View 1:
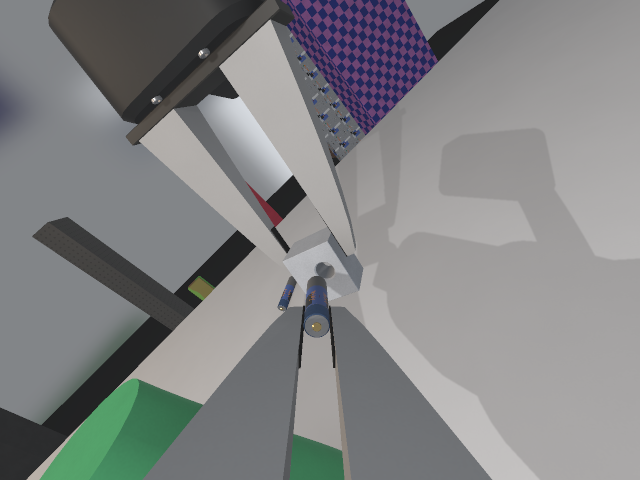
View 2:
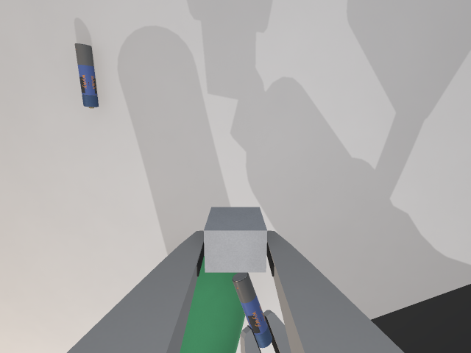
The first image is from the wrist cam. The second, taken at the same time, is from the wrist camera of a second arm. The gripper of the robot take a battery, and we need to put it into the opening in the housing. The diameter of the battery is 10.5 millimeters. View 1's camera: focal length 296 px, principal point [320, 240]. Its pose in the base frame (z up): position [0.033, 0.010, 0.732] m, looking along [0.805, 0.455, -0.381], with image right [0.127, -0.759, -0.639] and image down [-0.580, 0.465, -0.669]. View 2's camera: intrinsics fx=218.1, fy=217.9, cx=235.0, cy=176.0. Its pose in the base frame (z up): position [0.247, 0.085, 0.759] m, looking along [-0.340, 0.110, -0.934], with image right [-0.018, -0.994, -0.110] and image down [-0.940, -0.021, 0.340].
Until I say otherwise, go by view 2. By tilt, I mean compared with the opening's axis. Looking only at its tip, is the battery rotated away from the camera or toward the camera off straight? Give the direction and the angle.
Away from the camera, 6°
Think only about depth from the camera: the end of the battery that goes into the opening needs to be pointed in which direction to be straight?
Toward the camera
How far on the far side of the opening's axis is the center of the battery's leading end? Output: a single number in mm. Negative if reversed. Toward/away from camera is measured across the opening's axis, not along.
-1
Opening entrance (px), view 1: [324, 271]
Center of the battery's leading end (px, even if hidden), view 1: [316, 284]
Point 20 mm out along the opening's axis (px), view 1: [316, 292]
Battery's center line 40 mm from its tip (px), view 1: [316, 321]
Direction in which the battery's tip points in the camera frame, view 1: [-0.01, -0.22, 0.98]
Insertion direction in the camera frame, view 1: [0.23, -0.47, 0.85]
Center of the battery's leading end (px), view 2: [240, 276]
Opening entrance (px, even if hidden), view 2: [242, 256]
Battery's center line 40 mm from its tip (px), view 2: [262, 335]
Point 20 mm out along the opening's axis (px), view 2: [242, 286]
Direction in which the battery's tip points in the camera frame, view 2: [-0.34, -0.94, -0.07]
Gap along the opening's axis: 13 mm
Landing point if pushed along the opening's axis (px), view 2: [240, 256]
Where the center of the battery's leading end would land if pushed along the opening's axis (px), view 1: [322, 271]
